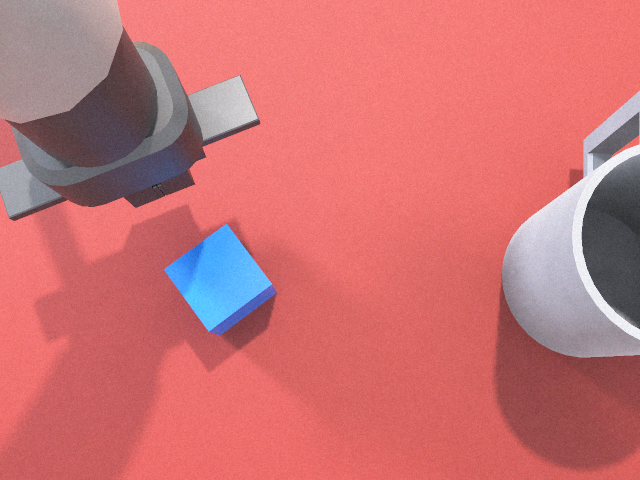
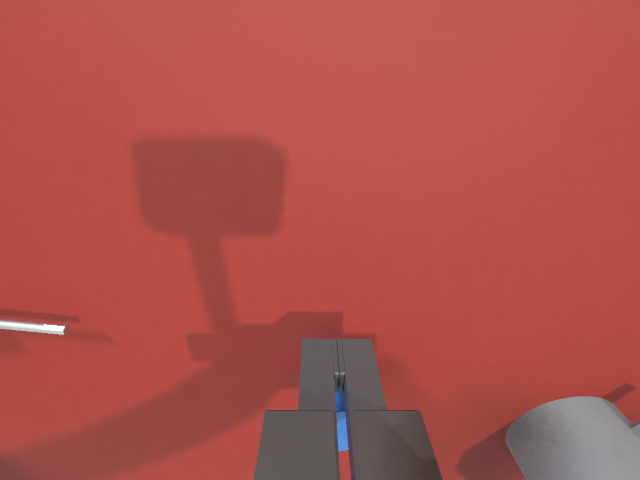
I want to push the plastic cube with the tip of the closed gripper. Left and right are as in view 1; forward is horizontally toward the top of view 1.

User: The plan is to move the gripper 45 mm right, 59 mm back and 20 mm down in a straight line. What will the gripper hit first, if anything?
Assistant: The plastic cube
